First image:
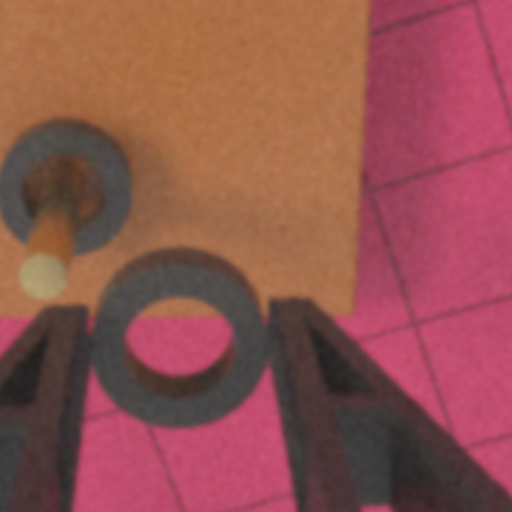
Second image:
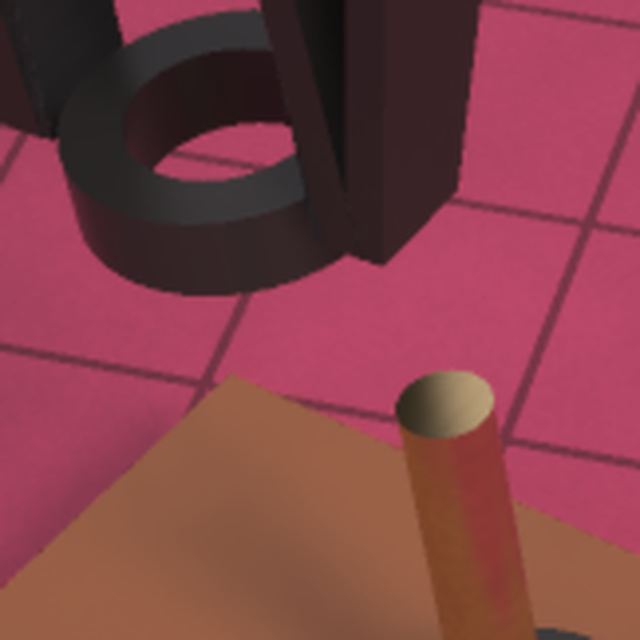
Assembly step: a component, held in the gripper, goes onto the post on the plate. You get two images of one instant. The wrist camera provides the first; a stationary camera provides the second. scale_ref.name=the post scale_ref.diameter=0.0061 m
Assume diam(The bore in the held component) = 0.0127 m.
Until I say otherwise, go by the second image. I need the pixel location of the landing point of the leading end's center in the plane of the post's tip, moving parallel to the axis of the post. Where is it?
(264, 287)
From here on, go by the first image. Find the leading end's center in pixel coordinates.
(178, 326)
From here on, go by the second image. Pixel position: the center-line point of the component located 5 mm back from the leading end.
(226, 126)
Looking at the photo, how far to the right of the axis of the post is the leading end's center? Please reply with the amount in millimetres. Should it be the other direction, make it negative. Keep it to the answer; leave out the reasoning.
-9.4
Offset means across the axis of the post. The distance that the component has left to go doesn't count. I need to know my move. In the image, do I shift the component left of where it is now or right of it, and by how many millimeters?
Right of it, 9.4 mm
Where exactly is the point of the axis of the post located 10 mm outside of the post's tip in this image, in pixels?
(420, 282)
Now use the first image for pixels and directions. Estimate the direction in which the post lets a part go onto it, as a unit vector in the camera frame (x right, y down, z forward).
[-0.03, -0.27, 0.96]
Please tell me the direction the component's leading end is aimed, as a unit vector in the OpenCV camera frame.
[-0.03, -0.27, 0.96]
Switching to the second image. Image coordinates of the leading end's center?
(241, 188)
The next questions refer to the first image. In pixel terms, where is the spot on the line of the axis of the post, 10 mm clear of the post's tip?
(35, 310)
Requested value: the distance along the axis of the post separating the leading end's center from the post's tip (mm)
8.3 mm
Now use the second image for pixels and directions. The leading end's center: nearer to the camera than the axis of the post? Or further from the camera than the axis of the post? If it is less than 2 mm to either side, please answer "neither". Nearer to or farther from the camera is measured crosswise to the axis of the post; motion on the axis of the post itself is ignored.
further
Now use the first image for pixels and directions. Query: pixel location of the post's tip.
(43, 276)
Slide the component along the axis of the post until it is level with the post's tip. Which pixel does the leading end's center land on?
(178, 297)
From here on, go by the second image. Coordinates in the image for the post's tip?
(444, 404)
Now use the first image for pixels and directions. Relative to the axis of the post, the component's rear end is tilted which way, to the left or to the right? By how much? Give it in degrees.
0°
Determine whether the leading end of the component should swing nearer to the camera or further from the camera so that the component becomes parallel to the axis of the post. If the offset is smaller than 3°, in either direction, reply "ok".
ok
